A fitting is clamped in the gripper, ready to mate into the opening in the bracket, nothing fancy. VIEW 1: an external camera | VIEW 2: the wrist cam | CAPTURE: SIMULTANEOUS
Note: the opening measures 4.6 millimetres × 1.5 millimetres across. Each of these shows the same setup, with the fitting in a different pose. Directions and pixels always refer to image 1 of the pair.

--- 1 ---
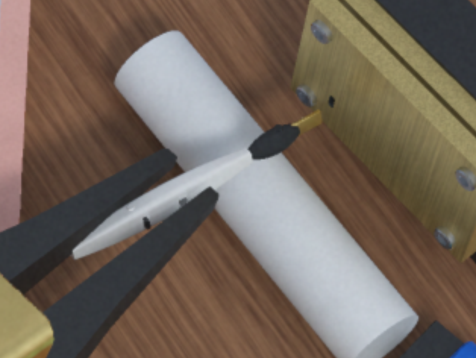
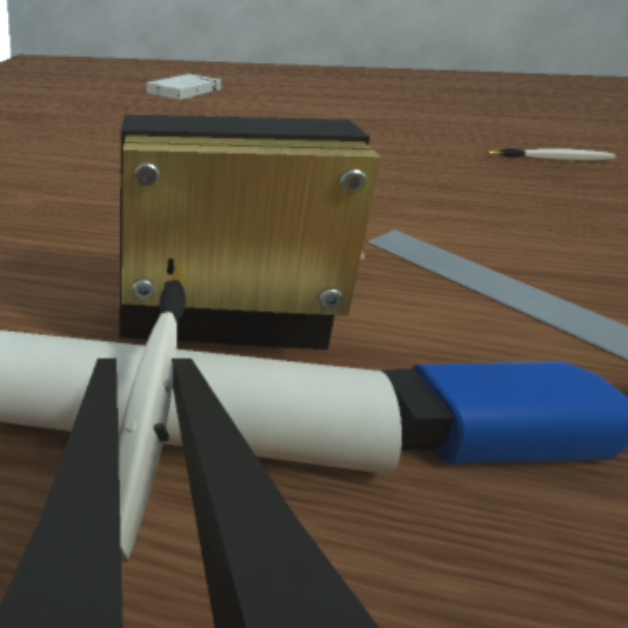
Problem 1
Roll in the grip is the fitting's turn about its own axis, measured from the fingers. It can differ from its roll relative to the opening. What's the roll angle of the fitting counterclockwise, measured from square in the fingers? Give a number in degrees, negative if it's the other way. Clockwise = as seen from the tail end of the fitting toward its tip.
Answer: 24
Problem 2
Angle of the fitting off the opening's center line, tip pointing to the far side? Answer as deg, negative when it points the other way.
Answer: -2
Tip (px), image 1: (320, 116)

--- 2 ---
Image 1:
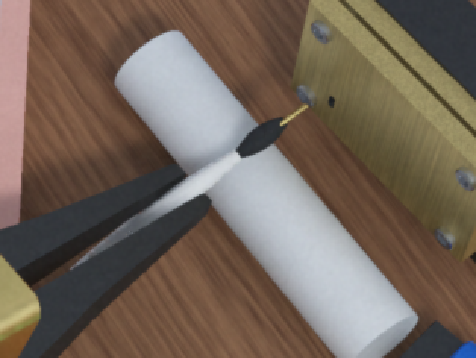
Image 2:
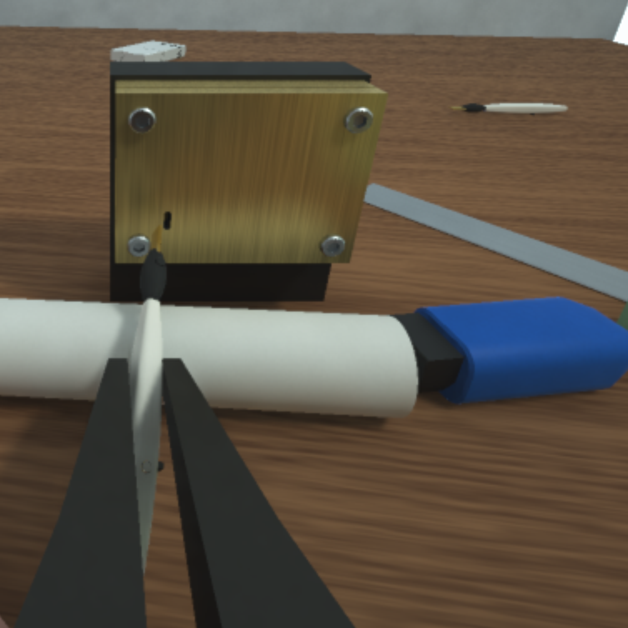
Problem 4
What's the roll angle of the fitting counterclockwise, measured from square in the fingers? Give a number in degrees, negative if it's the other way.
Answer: -23
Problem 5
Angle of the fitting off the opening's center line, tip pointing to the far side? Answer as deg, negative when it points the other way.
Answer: -21
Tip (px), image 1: (307, 104)

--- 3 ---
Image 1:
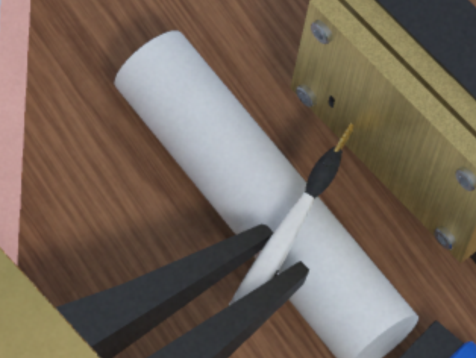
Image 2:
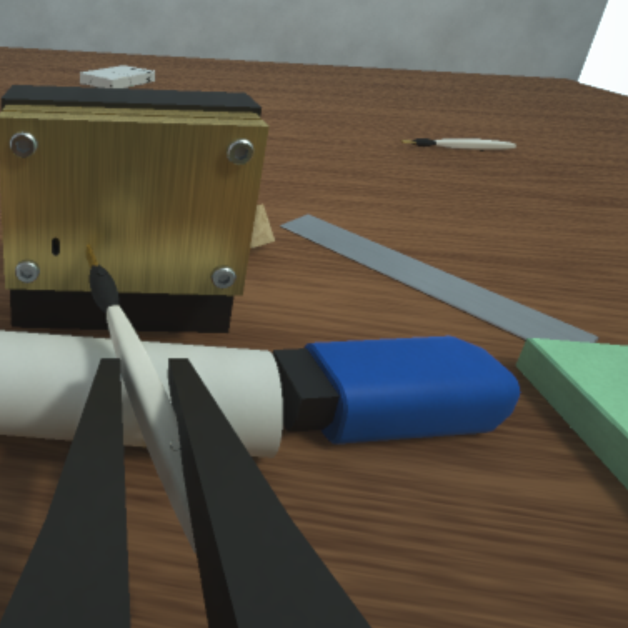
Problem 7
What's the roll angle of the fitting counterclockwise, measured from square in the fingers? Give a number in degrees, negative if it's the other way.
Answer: -5
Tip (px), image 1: (351, 126)

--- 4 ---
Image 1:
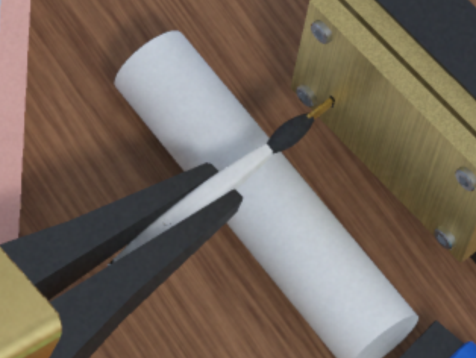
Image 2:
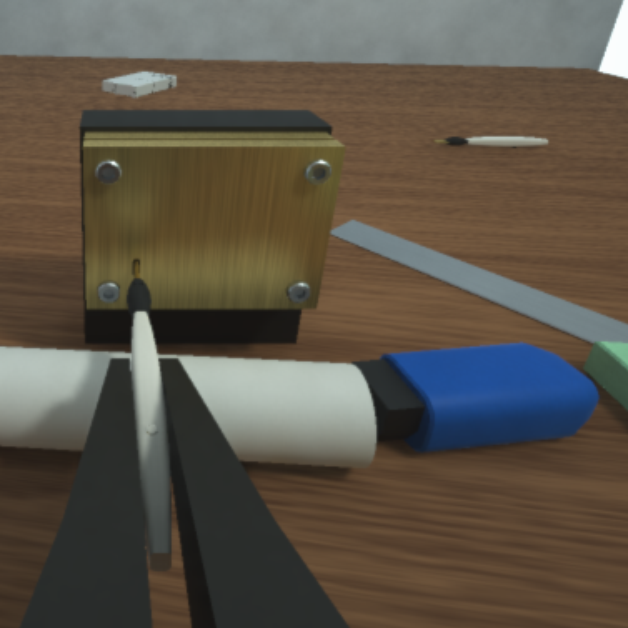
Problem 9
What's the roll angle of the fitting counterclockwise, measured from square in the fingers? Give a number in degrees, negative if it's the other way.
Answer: 0
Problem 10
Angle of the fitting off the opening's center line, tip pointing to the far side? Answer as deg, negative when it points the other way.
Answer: 0
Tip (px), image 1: (330, 101)
